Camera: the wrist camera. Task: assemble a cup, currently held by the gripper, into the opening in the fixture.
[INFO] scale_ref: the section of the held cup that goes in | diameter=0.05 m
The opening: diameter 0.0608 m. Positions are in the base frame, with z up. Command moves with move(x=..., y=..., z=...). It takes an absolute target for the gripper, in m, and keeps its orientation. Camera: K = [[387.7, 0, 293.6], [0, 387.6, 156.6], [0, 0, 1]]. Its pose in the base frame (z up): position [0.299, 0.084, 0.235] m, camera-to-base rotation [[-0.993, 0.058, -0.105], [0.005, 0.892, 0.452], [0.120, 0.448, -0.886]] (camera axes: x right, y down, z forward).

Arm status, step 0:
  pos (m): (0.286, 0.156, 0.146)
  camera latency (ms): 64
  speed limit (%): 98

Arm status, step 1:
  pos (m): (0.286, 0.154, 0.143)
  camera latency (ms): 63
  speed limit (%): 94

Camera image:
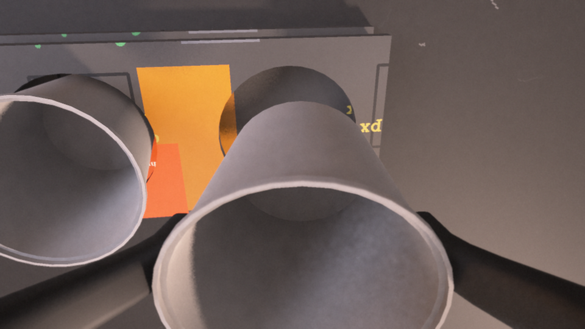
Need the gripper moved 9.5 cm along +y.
move(x=0.286, y=0.249, z=0.143)
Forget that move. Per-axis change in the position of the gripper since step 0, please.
(0.000, -0.002, -0.003)
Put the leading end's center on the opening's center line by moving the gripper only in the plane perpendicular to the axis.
move(x=0.287, y=0.157, z=0.143)
